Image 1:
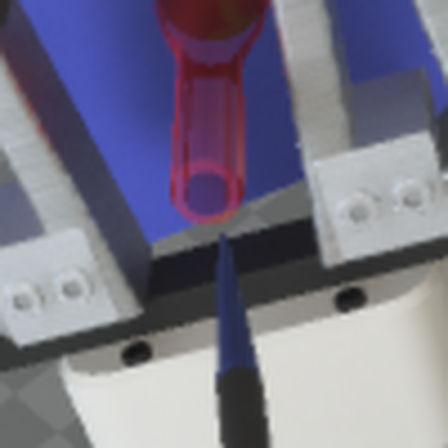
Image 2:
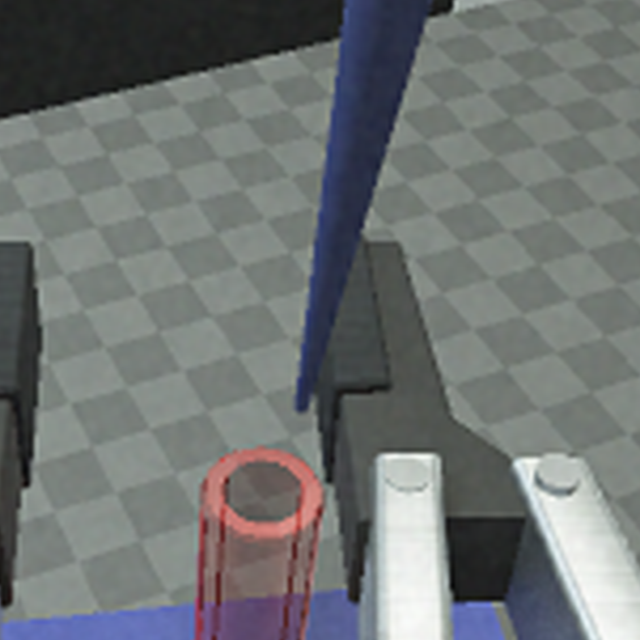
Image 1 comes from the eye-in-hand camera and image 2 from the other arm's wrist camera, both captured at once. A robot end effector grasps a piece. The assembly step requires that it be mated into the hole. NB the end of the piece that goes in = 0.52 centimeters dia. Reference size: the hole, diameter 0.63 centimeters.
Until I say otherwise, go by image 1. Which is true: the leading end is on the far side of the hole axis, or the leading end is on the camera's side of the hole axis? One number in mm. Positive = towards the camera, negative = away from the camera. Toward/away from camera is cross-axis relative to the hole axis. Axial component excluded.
0

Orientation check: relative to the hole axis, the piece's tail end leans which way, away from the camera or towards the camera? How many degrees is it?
4° towards

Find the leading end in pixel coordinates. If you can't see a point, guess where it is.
(223, 236)

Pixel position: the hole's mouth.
(206, 194)

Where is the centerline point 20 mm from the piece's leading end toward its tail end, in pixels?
(231, 312)

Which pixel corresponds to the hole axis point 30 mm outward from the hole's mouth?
(204, 321)

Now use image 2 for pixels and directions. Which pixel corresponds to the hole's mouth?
(263, 491)

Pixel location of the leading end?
(301, 408)

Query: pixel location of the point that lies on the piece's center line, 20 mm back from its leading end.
(349, 181)

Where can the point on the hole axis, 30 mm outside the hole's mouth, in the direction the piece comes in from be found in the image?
(293, 188)

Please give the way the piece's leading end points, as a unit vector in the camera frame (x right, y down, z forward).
[-0.07, 0.74, 0.66]

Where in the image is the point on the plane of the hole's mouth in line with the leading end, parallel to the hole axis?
(290, 499)

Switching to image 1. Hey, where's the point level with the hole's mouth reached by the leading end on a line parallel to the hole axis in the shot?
(223, 194)
